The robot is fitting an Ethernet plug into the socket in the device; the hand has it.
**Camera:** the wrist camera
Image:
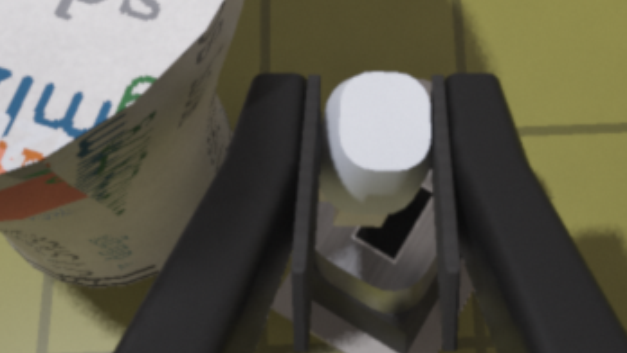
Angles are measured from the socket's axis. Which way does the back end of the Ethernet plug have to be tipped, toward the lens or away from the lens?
Away from the lens
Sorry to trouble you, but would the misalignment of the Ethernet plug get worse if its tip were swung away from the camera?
Yes
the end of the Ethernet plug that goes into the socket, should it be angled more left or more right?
right
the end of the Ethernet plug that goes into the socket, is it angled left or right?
left
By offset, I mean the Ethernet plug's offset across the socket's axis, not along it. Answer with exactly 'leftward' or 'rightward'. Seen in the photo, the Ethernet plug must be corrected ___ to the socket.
rightward
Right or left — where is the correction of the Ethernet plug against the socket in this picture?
Right
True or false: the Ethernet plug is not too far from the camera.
True
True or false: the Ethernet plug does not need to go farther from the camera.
False
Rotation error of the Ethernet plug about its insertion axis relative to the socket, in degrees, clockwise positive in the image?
-31
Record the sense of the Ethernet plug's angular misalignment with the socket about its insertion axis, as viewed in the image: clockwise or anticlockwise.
anticlockwise
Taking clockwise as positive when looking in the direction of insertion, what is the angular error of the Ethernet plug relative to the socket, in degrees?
-31°
